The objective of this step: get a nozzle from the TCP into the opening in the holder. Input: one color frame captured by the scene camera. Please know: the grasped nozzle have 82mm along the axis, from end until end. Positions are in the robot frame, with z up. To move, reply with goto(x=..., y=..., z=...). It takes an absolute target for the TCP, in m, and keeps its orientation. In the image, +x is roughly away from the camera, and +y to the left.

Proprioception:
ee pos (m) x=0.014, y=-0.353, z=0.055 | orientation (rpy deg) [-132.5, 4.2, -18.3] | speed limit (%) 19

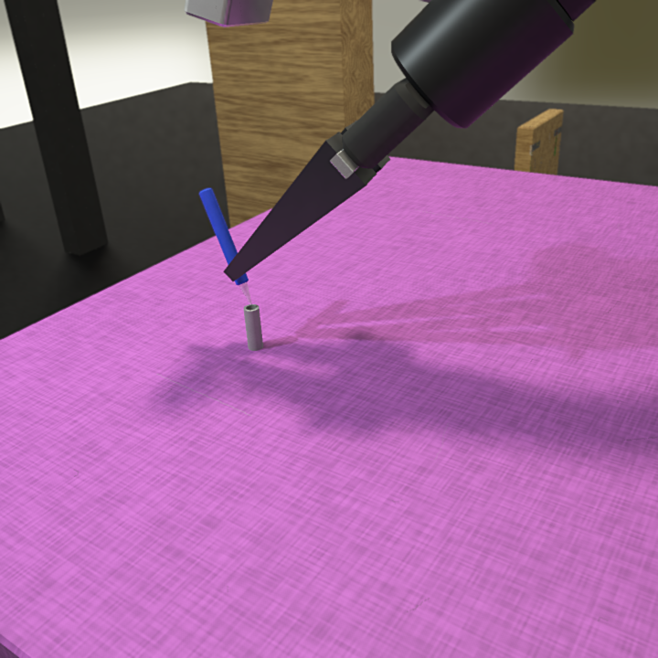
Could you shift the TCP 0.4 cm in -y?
goto(x=0.014, y=-0.357, z=0.055)
